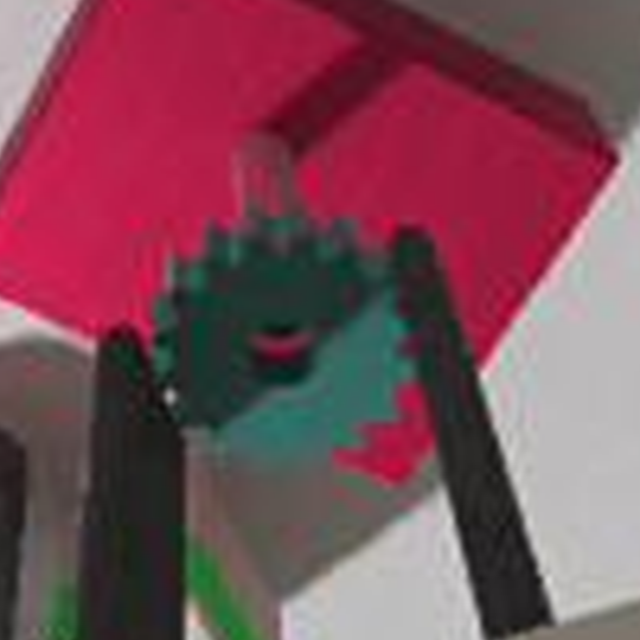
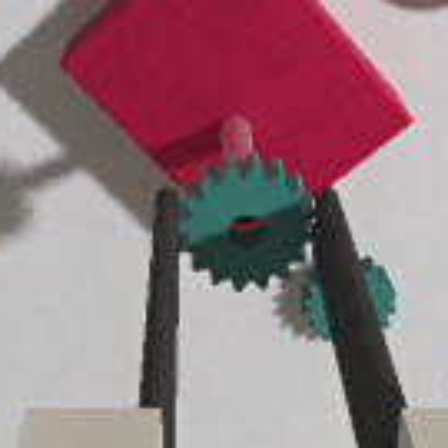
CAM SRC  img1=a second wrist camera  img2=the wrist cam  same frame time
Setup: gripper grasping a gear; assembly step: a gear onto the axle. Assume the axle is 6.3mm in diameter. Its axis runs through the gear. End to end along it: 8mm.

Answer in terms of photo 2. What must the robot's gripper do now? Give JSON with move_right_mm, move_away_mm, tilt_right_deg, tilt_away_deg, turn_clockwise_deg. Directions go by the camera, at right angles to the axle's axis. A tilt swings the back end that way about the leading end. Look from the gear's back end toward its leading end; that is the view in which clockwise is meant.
{"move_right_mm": 0.0, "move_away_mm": 0.0, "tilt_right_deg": 0, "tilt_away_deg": 0, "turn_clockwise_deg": 0}
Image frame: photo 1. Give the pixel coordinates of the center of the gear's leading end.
[278, 318]
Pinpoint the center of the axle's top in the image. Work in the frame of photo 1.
[278, 312]
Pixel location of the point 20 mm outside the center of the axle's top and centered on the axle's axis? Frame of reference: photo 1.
[289, 415]
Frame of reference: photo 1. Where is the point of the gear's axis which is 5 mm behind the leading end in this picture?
[281, 341]
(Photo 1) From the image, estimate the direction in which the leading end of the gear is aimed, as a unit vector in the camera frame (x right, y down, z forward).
[0.03, -0.42, 0.91]
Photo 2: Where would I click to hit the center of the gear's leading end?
[244, 212]
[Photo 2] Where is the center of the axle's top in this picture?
[244, 210]
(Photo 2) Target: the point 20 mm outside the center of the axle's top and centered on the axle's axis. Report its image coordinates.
[250, 263]
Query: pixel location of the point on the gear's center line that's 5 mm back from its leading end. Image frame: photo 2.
[245, 225]
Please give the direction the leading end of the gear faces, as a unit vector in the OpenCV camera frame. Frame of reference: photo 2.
[0.04, -0.42, 0.91]
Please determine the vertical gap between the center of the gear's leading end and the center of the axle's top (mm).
1
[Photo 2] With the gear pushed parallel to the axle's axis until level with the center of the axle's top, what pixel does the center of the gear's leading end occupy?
[244, 210]
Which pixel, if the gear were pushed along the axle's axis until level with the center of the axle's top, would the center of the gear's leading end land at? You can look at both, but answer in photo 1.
[278, 312]
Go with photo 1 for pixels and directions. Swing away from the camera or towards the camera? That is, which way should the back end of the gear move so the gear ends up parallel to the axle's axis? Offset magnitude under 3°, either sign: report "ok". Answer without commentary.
ok
